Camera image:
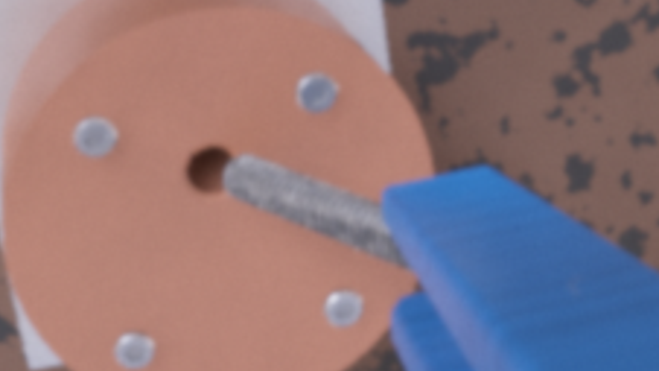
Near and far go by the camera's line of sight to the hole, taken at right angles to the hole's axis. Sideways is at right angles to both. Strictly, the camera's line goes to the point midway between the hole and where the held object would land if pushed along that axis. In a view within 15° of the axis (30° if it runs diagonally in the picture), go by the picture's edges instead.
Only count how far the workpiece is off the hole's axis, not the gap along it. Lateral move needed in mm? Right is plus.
-3.0 mm
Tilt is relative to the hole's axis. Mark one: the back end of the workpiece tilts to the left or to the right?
right
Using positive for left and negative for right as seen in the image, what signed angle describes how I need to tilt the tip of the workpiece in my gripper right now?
-28°
